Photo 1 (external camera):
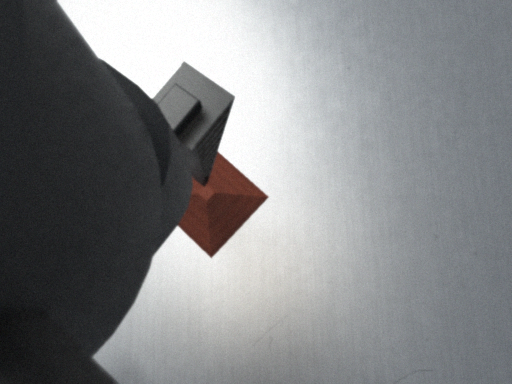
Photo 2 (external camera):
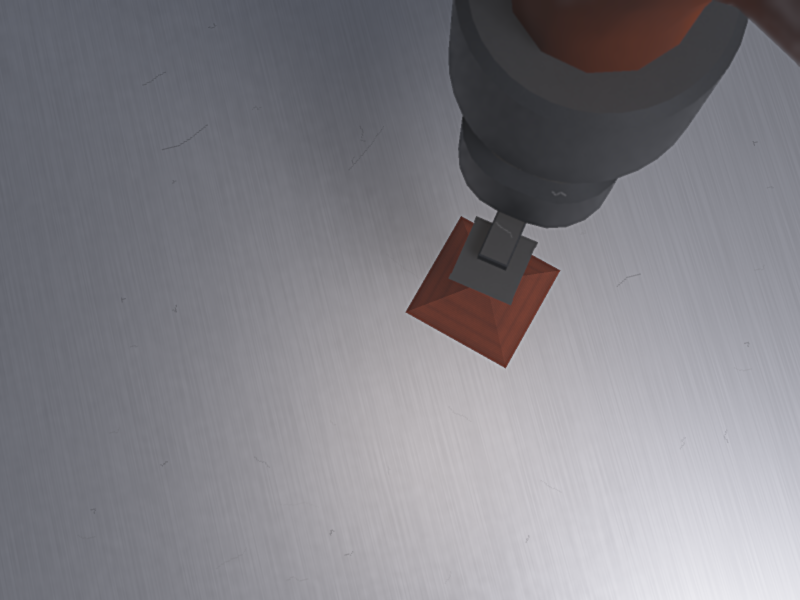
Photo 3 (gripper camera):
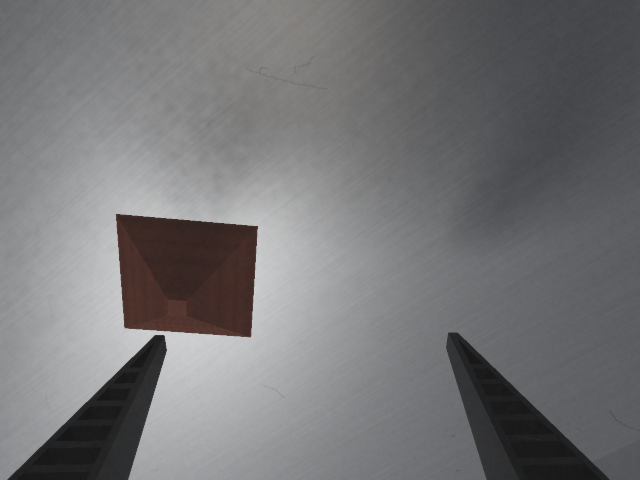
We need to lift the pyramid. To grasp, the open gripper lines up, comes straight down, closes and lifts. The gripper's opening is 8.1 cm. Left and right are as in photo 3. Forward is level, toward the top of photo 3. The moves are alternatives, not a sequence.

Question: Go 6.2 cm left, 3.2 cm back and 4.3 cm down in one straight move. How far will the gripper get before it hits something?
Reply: About 6.1 cm

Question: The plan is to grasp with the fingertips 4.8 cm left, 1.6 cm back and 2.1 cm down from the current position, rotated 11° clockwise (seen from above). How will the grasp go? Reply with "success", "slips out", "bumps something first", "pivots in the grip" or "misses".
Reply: misses

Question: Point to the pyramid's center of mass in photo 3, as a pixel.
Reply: [185, 287]

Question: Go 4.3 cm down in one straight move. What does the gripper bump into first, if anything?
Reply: The pyramid

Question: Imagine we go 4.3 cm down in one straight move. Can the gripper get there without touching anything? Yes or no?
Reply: No
